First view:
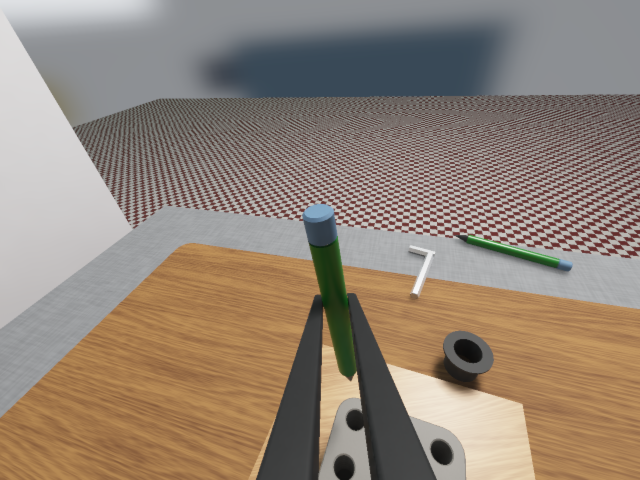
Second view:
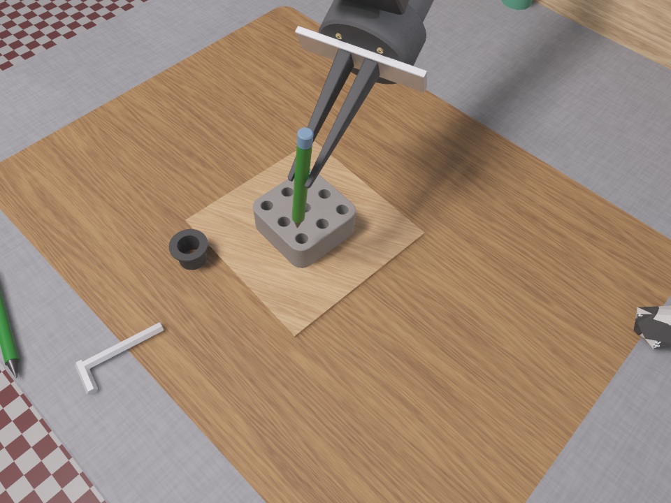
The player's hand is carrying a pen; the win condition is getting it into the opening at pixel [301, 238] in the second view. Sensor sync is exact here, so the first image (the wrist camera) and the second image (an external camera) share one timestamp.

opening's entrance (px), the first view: [355, 419]
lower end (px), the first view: [350, 380]
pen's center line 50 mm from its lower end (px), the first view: [340, 330]
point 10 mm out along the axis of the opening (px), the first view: [355, 413]
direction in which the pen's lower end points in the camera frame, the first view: [0.16, 0.78, 0.60]
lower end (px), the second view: [297, 227]
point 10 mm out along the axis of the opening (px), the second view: [301, 231]
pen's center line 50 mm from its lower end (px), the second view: [300, 192]
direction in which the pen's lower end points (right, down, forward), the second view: [-0.11, 0.50, 0.86]
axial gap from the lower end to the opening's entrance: 29.9 mm
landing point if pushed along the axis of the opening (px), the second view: [298, 247]
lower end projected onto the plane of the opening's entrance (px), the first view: [350, 402]
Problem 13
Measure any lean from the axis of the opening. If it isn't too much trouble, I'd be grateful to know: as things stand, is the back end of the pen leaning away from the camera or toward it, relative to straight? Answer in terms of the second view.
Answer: Toward
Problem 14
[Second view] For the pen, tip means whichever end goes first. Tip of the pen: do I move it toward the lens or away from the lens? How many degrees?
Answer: Toward the lens, 3°
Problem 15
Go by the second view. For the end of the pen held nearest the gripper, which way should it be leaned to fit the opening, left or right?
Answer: left
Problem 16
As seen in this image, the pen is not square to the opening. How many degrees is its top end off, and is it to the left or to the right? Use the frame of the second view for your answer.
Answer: 4 degrees, to the right
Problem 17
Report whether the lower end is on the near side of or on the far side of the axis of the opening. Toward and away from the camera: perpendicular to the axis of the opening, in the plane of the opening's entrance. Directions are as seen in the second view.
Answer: near side
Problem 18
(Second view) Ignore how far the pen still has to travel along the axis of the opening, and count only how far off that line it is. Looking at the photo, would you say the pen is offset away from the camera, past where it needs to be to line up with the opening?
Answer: No
